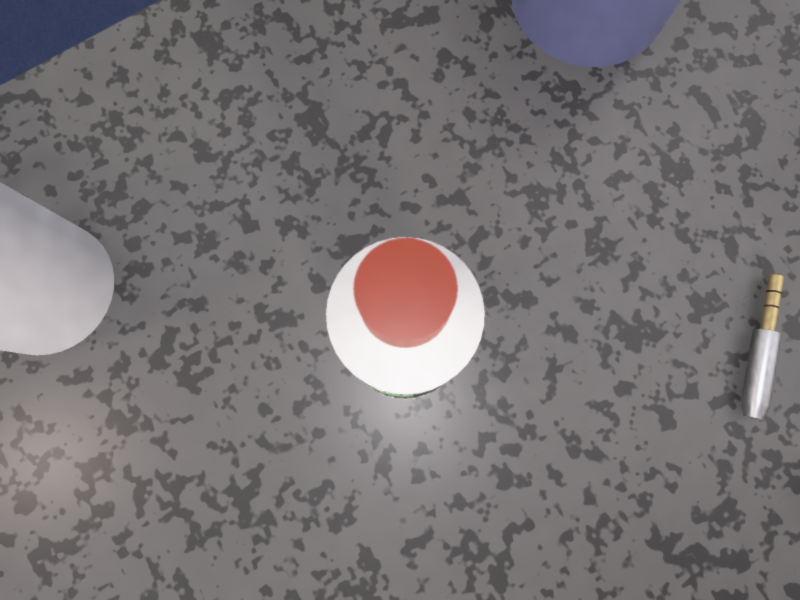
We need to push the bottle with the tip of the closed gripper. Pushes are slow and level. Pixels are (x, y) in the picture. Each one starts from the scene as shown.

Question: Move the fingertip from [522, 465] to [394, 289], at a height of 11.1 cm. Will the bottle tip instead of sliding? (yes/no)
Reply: yes

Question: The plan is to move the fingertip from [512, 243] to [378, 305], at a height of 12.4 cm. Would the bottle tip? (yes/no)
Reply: yes
